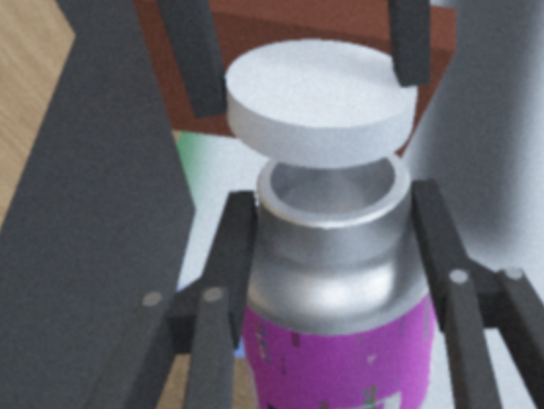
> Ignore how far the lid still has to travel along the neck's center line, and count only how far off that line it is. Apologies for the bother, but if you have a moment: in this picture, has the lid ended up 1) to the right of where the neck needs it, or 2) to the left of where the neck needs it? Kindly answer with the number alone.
2

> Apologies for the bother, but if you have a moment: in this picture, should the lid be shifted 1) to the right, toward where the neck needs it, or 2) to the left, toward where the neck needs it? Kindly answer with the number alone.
1

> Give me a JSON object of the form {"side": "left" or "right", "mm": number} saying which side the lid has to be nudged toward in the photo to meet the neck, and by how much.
{"side": "right", "mm": 2.8}

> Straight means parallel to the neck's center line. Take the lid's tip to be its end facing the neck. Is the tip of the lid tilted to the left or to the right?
The tip is tilted to the left.

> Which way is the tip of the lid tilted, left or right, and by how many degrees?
Left, 5 degrees

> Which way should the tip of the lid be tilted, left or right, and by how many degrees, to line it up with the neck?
Right, 5 degrees

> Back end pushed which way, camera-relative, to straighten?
Away from the camera.

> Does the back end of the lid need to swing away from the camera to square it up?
Yes
